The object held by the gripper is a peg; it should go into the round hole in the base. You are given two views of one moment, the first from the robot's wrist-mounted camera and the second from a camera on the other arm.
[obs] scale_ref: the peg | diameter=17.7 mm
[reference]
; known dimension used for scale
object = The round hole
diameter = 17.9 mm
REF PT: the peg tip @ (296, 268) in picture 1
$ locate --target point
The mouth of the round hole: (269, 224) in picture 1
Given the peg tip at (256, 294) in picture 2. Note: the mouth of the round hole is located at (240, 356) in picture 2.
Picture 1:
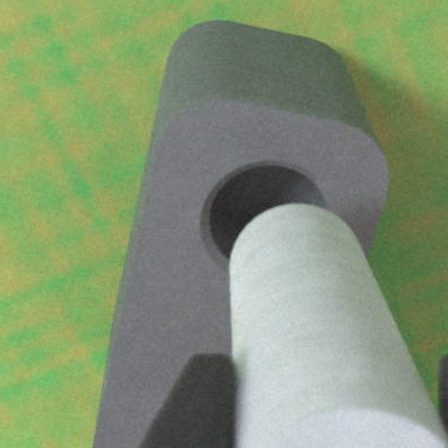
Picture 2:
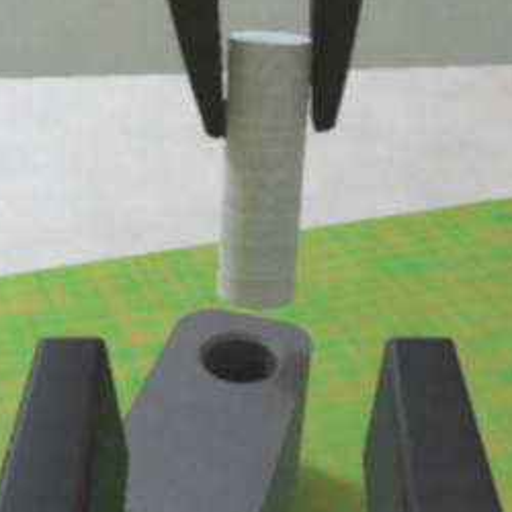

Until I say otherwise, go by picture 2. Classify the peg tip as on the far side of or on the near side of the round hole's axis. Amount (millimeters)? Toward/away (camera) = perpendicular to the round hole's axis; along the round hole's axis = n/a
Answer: far side, 2 mm
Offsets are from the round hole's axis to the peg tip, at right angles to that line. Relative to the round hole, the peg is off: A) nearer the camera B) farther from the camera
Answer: B
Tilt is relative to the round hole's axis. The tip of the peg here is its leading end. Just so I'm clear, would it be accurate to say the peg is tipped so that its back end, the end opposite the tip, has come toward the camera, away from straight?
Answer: No
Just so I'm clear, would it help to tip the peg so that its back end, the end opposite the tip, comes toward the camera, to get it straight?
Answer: Yes
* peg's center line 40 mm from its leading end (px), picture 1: (329, 408)
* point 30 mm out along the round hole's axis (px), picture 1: (284, 338)
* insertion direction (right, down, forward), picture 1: [-0.01, -0.35, 0.94]
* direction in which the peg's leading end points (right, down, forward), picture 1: [0.00, -0.17, 0.99]
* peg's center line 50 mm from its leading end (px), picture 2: (268, 76)
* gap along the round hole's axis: 16 mm
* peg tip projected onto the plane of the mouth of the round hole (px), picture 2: (251, 352)
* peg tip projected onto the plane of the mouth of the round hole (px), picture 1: (287, 213)
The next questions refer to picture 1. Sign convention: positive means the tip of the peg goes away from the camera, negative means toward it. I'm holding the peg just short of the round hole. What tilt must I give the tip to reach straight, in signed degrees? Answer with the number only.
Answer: -10
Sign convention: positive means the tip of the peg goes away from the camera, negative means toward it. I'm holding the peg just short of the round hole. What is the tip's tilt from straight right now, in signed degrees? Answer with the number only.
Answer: 10
